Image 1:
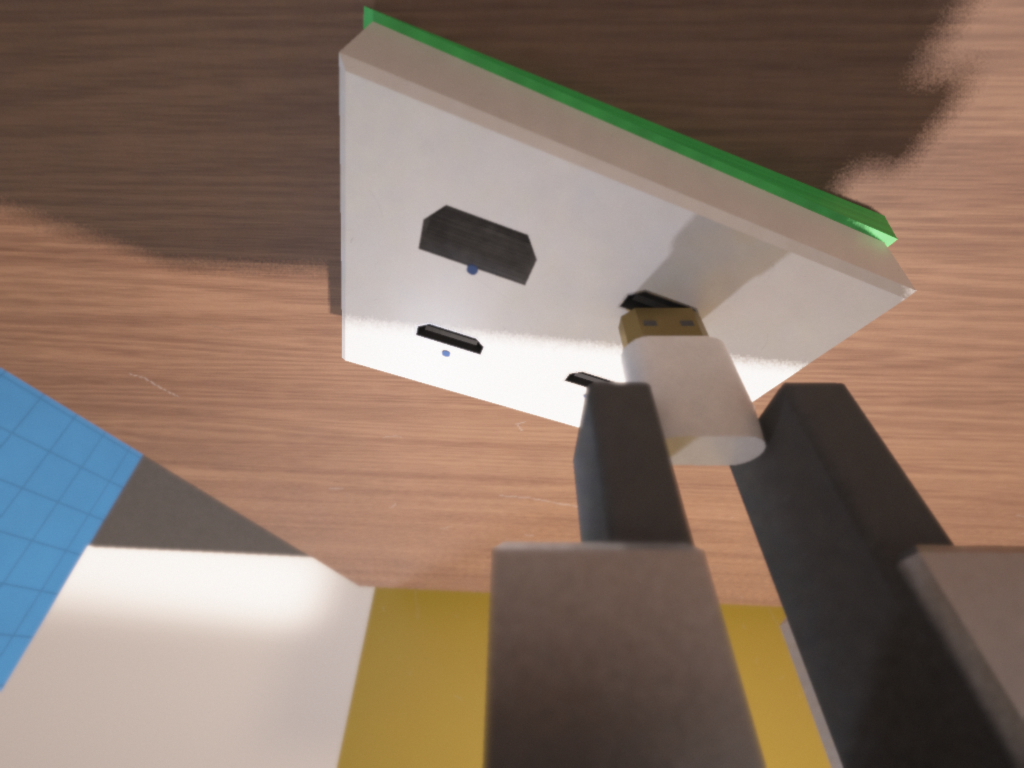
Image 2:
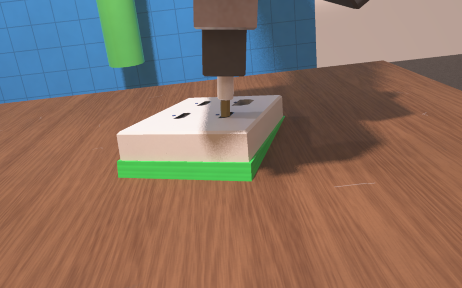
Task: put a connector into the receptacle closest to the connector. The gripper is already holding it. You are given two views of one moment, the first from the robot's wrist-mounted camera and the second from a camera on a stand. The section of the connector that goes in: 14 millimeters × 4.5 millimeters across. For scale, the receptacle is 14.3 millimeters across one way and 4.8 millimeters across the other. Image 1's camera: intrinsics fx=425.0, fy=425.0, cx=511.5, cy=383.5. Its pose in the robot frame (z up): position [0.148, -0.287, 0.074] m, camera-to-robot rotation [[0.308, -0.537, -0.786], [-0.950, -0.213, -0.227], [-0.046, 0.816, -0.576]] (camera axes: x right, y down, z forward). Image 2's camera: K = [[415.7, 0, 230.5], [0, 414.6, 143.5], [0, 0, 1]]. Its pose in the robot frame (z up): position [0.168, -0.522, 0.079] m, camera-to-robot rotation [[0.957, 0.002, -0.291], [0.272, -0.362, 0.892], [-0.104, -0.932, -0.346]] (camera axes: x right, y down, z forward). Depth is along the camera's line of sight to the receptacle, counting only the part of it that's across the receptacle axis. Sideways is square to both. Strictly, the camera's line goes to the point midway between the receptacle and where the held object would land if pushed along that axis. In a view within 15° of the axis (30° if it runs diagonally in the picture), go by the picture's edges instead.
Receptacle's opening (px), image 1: [662, 309]
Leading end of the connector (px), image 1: [659, 317]
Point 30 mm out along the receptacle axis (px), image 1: [680, 462]
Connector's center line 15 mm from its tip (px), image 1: [680, 379]
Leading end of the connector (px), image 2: [225, 113]
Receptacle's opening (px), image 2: [227, 114]
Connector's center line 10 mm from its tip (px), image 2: [225, 94]
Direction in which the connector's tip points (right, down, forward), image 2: [-0.01, 0.93, 0.38]
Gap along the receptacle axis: 1.0 mm
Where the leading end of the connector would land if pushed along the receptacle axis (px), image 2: [225, 114]
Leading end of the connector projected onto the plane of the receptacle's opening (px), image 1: [659, 313]
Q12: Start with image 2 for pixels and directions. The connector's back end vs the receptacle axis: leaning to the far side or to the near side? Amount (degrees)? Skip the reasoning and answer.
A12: Near side, 7°
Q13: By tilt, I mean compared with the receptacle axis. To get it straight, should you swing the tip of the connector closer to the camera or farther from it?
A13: closer
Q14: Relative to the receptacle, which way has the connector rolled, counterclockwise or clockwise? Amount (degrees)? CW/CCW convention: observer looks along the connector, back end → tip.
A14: Counterclockwise, 19°
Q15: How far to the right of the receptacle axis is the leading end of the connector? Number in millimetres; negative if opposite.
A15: -1.0
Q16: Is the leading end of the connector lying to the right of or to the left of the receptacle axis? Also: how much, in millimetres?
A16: Left, 1.0 mm
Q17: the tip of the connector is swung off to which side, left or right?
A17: left
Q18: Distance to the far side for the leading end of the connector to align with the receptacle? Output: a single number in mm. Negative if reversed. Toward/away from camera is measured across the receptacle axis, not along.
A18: -0.3
